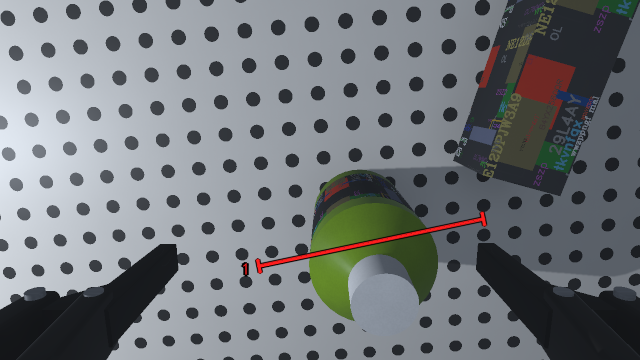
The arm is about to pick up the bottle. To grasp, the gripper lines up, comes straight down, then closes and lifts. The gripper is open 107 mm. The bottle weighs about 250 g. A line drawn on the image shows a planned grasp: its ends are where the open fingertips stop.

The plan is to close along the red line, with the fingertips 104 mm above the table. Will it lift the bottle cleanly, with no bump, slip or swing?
No.

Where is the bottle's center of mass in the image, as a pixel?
[365, 238]
